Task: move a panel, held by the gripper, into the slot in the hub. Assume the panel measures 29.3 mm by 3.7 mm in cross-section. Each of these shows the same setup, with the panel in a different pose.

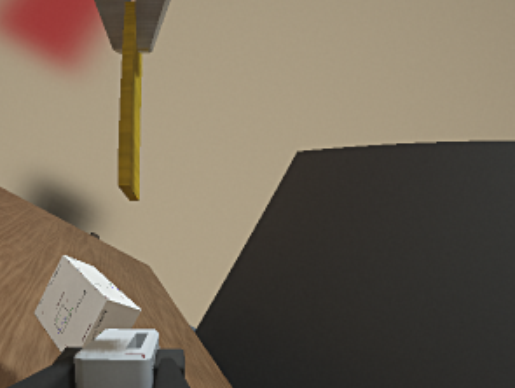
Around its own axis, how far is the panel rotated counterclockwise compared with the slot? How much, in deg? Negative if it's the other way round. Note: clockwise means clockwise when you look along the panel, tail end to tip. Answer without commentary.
0

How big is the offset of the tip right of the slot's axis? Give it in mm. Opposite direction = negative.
-3

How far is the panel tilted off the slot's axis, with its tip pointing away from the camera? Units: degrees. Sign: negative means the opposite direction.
0

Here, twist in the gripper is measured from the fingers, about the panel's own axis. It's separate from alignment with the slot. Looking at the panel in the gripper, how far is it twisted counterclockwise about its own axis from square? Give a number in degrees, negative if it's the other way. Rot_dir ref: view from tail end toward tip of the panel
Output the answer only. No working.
0
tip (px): [129, 194]

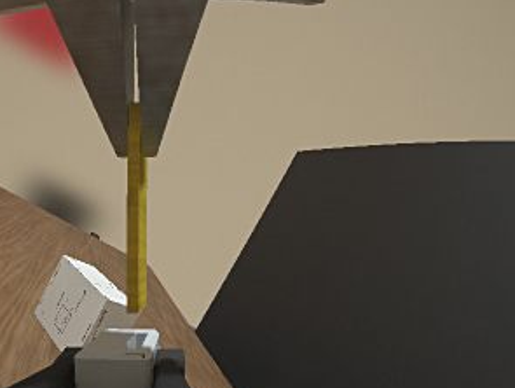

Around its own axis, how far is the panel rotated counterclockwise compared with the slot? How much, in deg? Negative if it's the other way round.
0

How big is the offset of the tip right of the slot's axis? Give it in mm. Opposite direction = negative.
0

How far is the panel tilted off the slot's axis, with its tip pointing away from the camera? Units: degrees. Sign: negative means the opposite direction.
0

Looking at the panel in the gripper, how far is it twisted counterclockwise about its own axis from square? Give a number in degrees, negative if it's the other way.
1
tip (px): [137, 308]

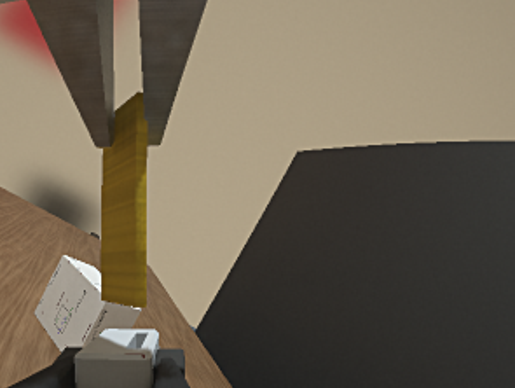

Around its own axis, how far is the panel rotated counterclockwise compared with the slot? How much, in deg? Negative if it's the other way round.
31

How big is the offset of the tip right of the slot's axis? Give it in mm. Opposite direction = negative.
-5

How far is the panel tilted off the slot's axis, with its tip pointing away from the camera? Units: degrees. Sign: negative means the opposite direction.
0

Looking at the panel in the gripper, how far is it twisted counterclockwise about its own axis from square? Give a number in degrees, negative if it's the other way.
31
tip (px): [121, 303]

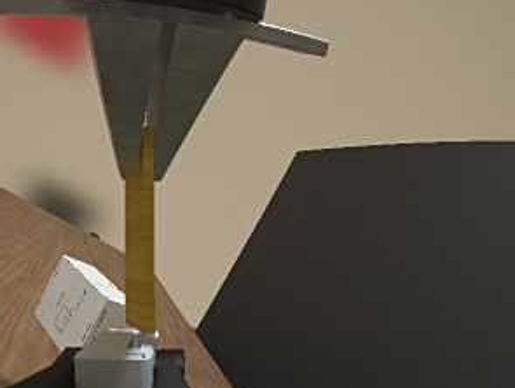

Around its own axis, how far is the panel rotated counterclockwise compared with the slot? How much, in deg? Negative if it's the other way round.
19

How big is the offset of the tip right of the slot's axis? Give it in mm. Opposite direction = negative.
1

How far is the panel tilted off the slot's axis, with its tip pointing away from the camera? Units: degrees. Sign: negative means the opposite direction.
0

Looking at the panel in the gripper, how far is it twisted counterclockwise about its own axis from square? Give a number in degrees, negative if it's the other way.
3
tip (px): [139, 328]

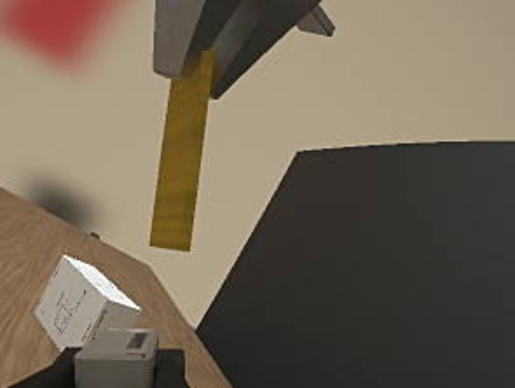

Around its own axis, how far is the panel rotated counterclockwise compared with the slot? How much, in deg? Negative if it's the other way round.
21

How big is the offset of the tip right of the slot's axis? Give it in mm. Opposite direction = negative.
10

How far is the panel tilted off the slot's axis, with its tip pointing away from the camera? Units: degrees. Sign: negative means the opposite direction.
3

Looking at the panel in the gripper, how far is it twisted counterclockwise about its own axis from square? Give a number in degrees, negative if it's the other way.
-30
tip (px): [167, 248]

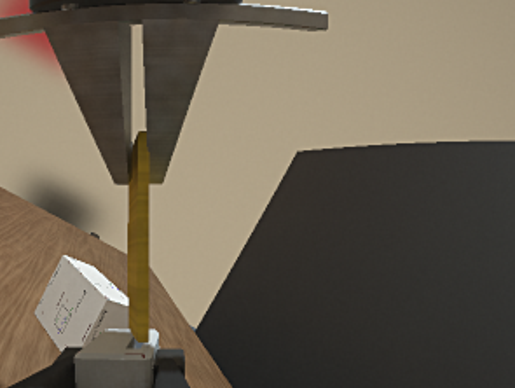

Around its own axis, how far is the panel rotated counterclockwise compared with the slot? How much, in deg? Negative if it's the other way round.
13

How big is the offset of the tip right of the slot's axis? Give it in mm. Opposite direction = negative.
0

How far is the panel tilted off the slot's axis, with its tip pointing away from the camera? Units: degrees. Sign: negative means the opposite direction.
1

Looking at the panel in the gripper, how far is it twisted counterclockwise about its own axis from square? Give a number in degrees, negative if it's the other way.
13
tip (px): [137, 334]
